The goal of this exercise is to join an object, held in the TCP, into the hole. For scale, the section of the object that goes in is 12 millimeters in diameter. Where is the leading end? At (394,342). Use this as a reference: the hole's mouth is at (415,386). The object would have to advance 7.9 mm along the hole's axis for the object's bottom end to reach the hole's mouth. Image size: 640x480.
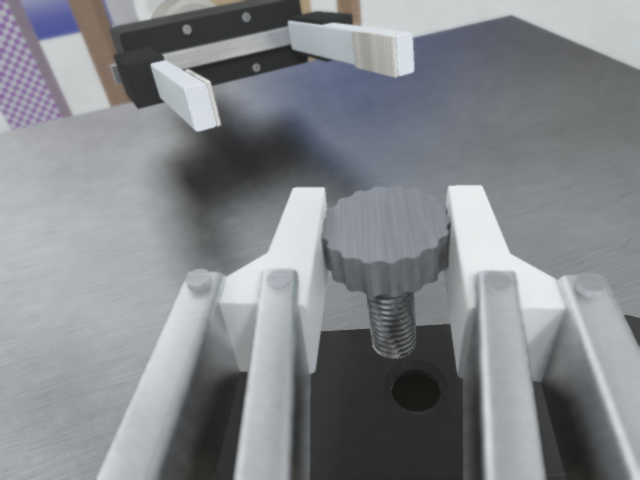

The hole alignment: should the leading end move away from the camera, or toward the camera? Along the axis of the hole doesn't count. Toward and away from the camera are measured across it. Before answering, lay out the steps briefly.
Leading end at (394,342), hole at (415,386)
Gap along the axis ≈ 7.9 mm
Pushed straight in, it lands at (394,361)
Its miss has a component of 24.6 px away from the camera
Scale that way ≈ 3.1 px/mm
Offset = 24.6 / 3.1 = 7.9 mm
So: Toward
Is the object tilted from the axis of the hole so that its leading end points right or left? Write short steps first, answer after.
Leading end at (394,342)
30 mm back along its center line: (387,257)
If it were straight, that would be at (390,259)
The difference has a component of 3.9 px left
At about 4.36 px/mm, that's 3.9 / 4.36 = 0.9 mm
Its upper end leans asin(0.9 / 30) = 2° that way, so its leading end points right
So: Right
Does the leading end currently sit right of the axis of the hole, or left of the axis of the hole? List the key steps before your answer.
Leading end at (394,342), hole at (415,386)
Gap along the axis ≈ 7.9 mm
Pushed straight in, it lands at (394,361)
Its miss has a component of 20.4 px left
Scale that way ≈ 3.74 px/mm
Offset = 20.4 / 3.74 = 5.5 mm
So: Left
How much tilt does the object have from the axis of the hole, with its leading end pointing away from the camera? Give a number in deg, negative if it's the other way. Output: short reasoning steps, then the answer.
If it were straight, the object would be seen about 39° from end-on
It's seen about 41° from end-on
Its upper end leans 41 - 39 = 2° away from the camera, so its leading end points toward the camera
So: -2
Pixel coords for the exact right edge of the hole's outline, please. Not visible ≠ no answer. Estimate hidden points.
(440,386)
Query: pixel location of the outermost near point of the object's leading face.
(394,360)
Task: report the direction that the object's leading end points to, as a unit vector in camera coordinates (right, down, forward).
[0.14, 0.78, 0.60]
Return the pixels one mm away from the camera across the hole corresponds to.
3.3
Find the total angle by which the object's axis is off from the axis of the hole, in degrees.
3°
